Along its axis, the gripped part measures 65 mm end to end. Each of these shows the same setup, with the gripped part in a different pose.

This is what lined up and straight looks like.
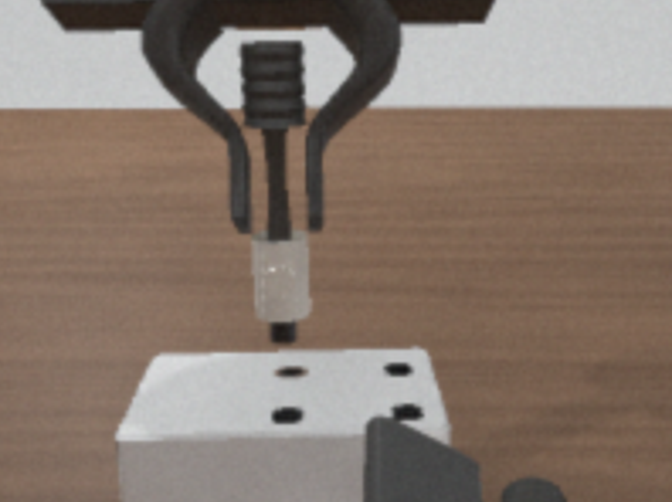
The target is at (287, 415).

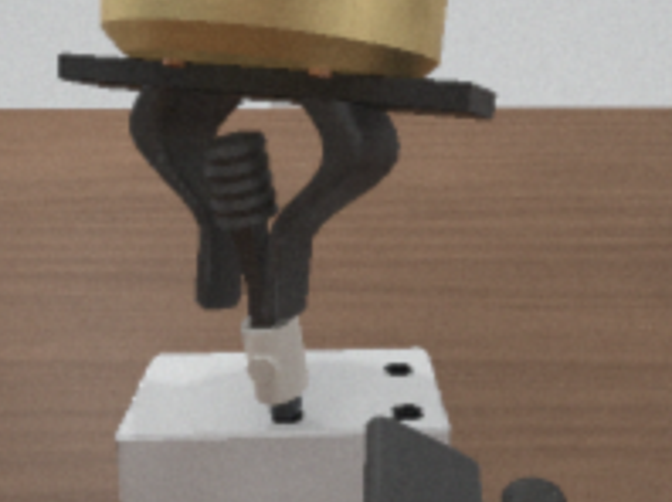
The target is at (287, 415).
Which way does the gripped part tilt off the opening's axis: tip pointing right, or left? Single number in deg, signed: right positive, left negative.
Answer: 8
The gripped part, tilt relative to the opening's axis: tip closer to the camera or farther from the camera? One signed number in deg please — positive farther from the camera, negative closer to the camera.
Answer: 5
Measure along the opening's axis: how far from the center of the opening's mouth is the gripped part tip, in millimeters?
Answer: 0.9 mm

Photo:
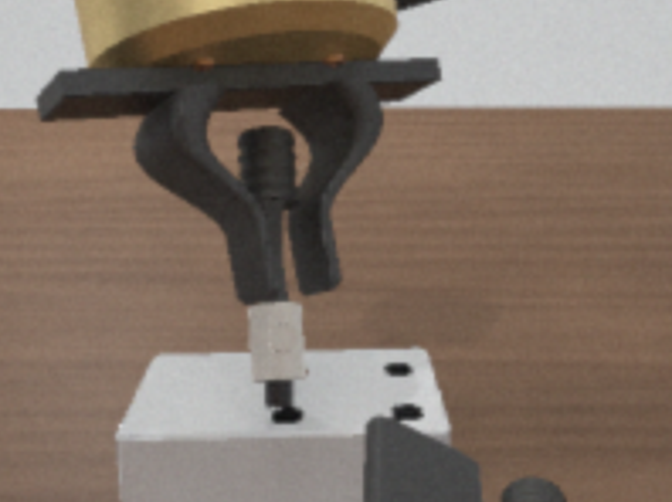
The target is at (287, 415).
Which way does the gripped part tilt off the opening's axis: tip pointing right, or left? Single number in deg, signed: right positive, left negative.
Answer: 0
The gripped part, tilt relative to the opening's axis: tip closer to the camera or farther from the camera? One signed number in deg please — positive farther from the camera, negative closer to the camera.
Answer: -22
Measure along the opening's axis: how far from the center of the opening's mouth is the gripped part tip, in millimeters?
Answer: 2.2 mm

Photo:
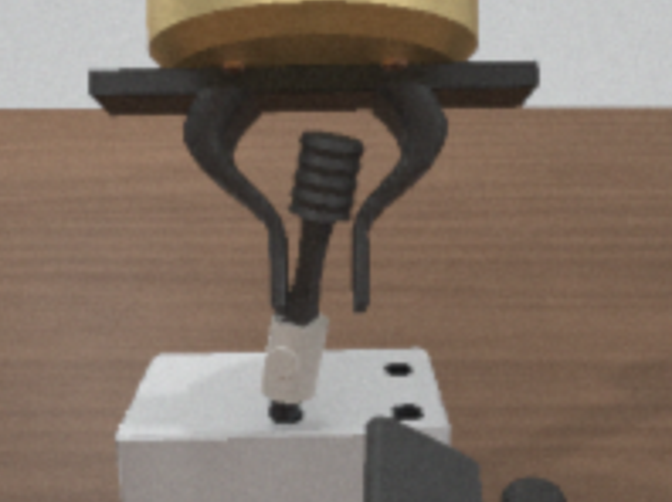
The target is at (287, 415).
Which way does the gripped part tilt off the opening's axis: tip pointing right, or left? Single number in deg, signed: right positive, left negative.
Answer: -12
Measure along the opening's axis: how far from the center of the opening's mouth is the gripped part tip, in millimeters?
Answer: 1.2 mm

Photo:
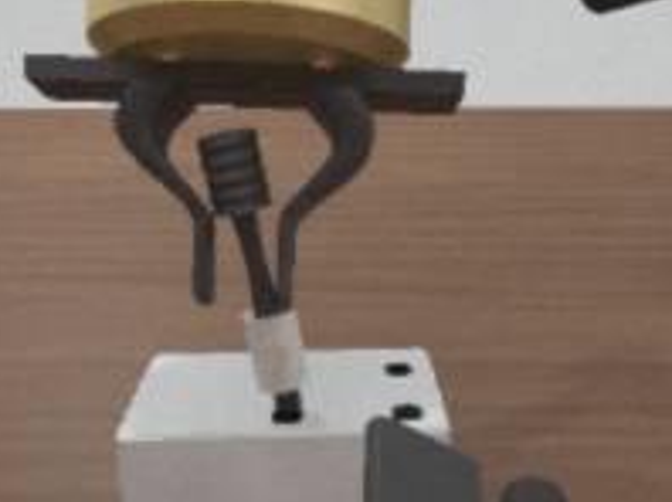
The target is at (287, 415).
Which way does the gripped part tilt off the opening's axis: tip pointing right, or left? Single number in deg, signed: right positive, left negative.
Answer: 10
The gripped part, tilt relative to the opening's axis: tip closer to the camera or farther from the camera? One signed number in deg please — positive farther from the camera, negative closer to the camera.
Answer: -2
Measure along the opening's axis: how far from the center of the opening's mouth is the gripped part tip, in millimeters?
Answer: 1.3 mm

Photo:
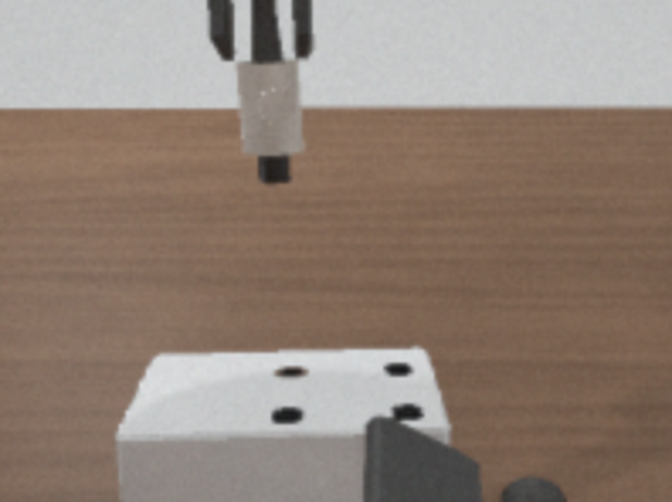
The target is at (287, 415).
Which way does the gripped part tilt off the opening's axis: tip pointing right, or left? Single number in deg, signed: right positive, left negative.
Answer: 1
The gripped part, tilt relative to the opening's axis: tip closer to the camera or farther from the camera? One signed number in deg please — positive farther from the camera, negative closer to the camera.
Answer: 0
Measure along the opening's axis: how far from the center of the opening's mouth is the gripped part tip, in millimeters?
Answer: 57.3 mm

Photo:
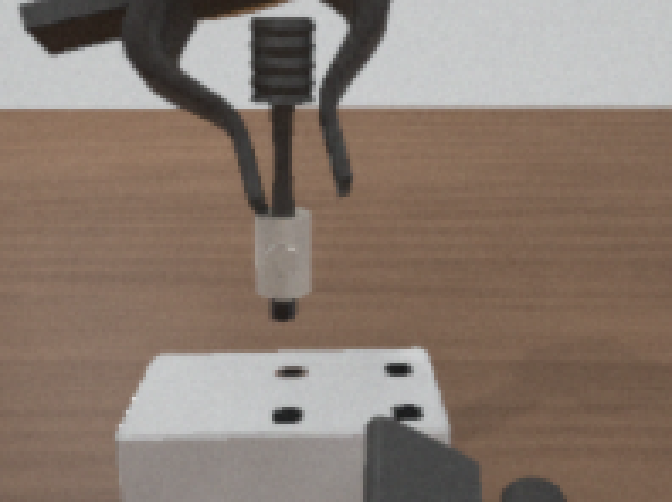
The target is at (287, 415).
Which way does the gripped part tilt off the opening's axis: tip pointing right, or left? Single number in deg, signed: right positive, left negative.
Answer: -2
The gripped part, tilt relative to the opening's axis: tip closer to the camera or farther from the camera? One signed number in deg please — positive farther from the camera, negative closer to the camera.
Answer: 1
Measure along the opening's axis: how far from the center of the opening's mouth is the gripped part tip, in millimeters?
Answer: 24.2 mm

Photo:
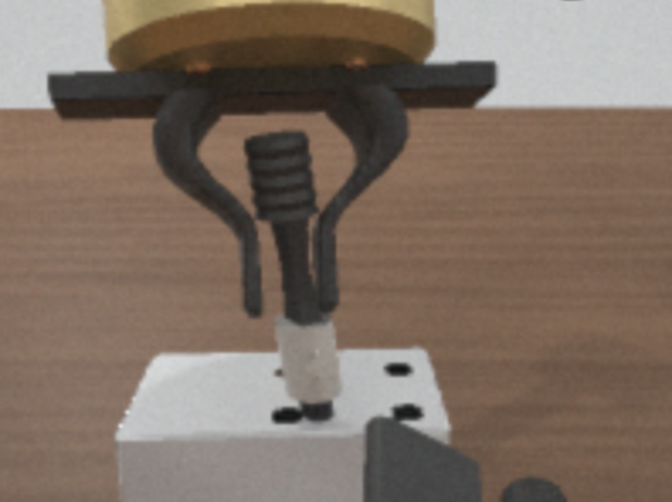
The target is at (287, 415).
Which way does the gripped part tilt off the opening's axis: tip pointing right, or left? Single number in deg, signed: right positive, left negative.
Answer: 6
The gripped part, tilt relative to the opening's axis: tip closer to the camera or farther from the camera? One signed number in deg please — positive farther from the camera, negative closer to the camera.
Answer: 0
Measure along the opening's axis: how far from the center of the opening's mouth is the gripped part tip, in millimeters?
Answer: 0.6 mm
